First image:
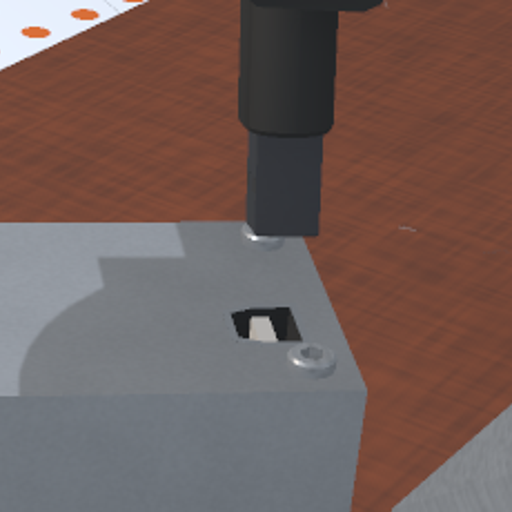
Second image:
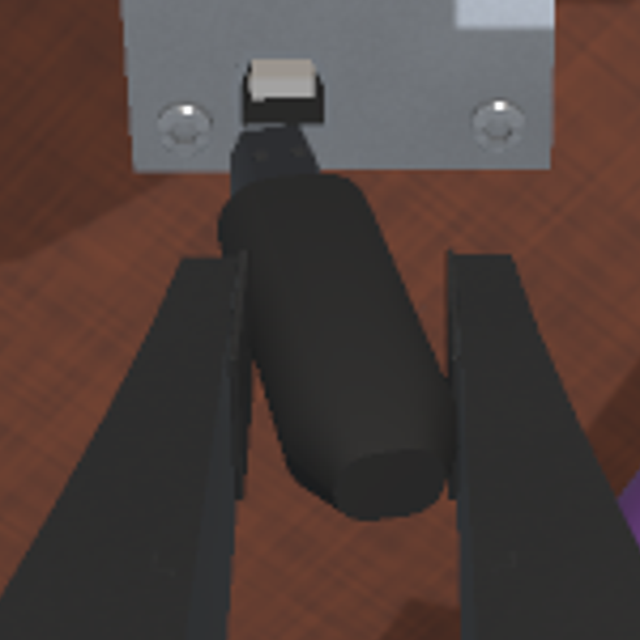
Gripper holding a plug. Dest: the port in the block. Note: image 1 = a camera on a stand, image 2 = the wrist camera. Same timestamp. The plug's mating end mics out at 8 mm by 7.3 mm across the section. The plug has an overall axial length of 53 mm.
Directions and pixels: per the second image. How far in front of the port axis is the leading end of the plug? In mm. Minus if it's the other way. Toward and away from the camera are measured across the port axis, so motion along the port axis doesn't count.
-0.5
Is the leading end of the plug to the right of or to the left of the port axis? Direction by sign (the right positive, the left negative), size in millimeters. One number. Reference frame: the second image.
-0.4
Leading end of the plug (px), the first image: (280, 229)
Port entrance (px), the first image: (265, 324)
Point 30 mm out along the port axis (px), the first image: (290, 89)
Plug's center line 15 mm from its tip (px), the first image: (285, 99)
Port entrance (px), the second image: (282, 92)
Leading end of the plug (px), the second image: (270, 160)
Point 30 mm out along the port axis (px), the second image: (267, 249)
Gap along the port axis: 13.0 mm
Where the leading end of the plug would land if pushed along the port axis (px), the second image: (277, 96)
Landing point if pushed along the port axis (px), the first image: (270, 326)
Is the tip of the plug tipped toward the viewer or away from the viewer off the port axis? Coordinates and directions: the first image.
Toward
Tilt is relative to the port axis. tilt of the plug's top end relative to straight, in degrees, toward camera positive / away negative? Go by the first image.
-11.9°
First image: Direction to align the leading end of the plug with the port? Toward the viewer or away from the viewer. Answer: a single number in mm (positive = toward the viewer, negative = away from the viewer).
-0.4
